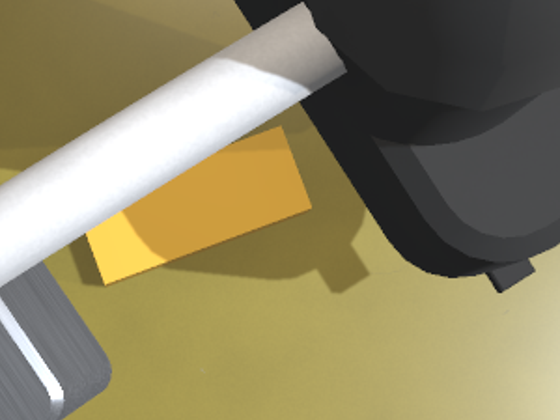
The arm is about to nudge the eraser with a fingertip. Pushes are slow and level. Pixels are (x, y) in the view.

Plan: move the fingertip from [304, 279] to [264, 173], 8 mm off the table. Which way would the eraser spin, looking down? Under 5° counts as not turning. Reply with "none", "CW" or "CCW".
CCW
